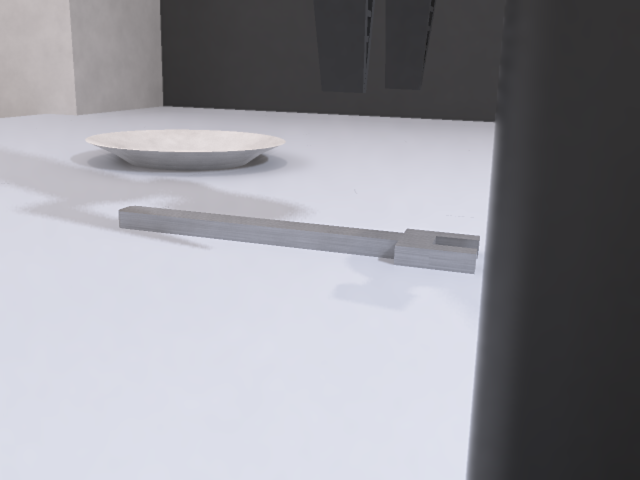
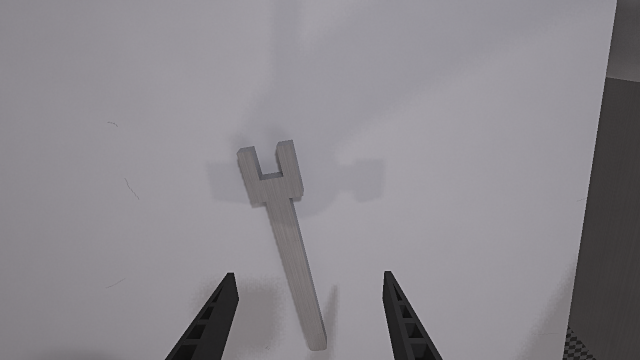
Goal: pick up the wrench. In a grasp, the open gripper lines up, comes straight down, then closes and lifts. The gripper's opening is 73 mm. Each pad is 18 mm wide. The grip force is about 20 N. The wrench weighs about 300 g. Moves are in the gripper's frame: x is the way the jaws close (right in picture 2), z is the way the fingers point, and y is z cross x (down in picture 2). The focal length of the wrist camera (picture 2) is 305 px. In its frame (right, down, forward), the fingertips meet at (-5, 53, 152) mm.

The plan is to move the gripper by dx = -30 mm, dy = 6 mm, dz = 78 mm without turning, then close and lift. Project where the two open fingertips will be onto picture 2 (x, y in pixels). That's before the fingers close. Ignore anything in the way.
(225, 214) and (323, 212)

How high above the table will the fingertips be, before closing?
5 mm

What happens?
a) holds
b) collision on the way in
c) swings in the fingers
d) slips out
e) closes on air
a
